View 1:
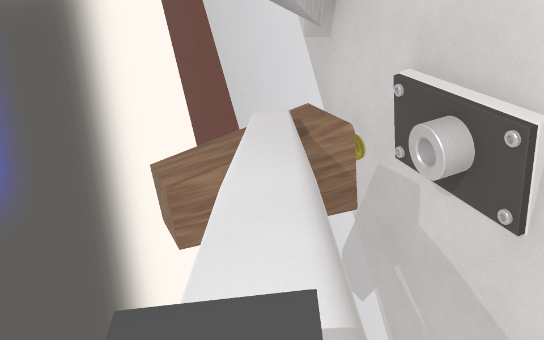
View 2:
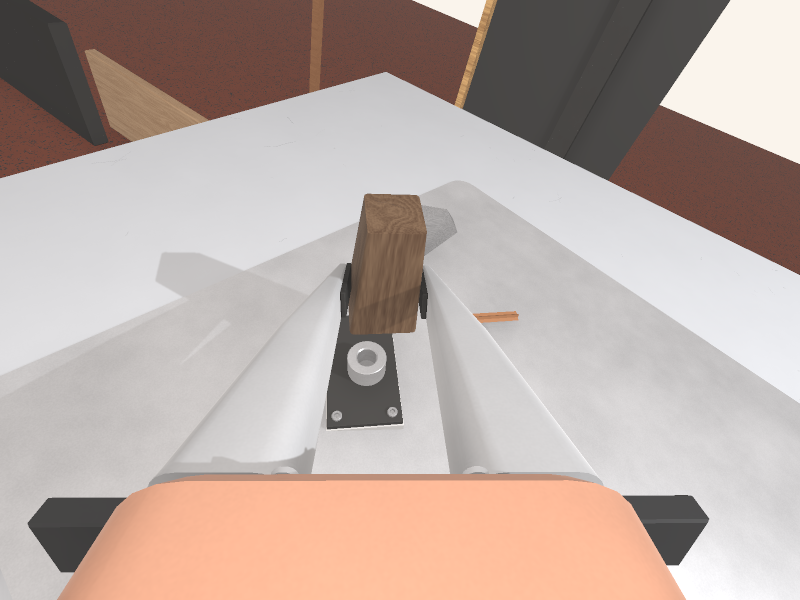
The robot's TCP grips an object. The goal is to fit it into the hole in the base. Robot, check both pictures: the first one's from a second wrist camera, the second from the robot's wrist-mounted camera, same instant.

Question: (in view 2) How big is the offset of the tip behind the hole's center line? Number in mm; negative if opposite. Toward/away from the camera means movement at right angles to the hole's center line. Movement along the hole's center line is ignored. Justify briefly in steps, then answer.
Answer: View 2: tip at (378, 319), hole at (366, 356)
View 1: tip at (358, 146), hole at (425, 152)
Let g be the gap along the axis, d the offset away from view 2's camera, and s the offset to the right in view 2
s ≈ 5.4 mm
In view 2 it looks 20.5 mm out along the axis: 0.54 g + 0.84 d - 0.02 s = 20.5
In view 1 it looks 22.3 mm out along the axis: 0.85 g + 0.42 d - 0.32 s = 22.3
Solving: g = 23.7 mm, d = 9.3 mm
Answer: 9.3
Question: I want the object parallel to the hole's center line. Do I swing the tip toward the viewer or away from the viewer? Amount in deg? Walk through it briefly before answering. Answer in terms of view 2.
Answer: If it were straight, the object would be seen about 38° from end-on
It's seen about 33° from end-on
Its rear end leans 38 - 33 = 5° toward the viewer, so its tip points away from the viewer
Answer: toward, 5 deg
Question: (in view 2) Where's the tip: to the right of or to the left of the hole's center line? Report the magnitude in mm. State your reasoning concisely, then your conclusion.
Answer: Tip at (378, 319), hole at (366, 356)
Gap along the axis ≈ 23.9 mm
Pushed straight in, it lands at (376, 344)
Its miss has a component of 9.3 px to the right
Scale that way ≈ 1.71 px/mm
Offset = 9.3 / 1.71 = 5.4 mm
Answer: right, 5.4 mm
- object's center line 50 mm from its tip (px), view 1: (237, 183)
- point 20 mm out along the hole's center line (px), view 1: (379, 166)
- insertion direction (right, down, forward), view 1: [0.93, -0.27, 0.25]
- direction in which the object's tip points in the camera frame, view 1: [0.90, -0.28, 0.35]
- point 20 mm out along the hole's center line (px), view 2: (367, 336)
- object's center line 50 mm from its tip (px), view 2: (387, 257)
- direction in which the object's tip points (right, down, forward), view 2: [-0.13, 0.58, 0.80]
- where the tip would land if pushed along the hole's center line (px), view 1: (411, 130)
